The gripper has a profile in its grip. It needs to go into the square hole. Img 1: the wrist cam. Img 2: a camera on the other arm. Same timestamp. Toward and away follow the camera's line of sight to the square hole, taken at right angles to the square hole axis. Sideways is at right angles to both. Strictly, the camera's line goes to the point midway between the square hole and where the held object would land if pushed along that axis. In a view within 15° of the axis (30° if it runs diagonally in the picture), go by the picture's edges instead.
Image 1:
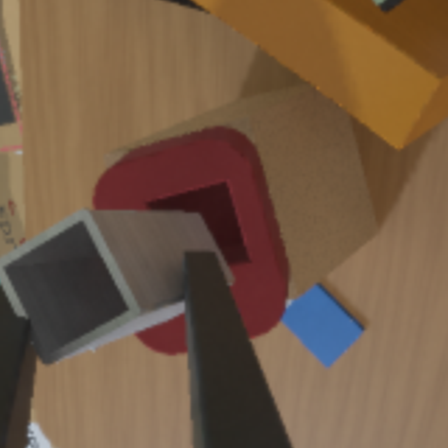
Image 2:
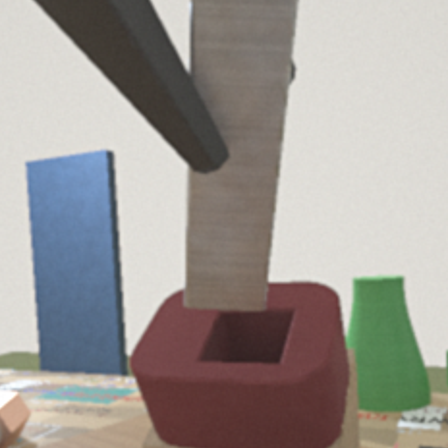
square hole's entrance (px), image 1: (198, 231)
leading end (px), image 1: (182, 265)
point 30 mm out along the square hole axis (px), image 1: (181, 264)
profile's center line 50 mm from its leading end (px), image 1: (112, 279)
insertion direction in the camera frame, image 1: [0.19, -0.22, 0.96]
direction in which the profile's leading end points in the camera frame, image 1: [0.31, 0.01, 0.95]
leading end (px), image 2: (224, 287)
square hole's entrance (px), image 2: (248, 334)
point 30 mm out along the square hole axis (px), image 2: (223, 234)
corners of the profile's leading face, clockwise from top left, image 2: (188, 266), (261, 269), (265, 311), (184, 307)
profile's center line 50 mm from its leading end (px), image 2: (237, 91)
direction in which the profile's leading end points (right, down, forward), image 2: [-0.03, 0.85, 0.53]
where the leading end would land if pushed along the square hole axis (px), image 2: (234, 325)
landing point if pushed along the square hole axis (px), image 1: (189, 252)
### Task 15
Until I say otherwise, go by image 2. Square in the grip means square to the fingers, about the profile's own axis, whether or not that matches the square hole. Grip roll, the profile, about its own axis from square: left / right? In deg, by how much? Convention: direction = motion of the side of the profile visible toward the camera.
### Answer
right, 29 deg
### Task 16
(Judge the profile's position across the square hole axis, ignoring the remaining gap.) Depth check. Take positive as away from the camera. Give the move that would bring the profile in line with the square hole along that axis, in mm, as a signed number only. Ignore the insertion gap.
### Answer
-5.4
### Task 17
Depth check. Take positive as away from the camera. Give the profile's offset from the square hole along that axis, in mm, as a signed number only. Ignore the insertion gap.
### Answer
+5.4
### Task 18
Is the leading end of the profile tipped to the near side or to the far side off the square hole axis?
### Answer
far side
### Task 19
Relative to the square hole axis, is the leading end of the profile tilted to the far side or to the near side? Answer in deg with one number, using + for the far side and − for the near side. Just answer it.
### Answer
3
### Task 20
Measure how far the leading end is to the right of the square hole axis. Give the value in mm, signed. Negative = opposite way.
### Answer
-2.9
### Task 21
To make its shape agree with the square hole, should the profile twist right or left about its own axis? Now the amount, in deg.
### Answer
left, 16 deg
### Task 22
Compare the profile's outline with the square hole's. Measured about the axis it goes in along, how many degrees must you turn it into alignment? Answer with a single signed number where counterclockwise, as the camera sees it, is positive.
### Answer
-16 degrees
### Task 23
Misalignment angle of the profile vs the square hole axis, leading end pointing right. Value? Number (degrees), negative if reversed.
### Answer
-15
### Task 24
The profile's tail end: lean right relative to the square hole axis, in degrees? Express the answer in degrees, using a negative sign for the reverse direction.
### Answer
15
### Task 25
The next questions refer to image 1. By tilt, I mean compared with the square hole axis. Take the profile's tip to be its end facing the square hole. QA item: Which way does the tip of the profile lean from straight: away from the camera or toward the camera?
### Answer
The tip leans 9° away from the camera.
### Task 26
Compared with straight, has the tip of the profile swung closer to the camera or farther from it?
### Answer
farther
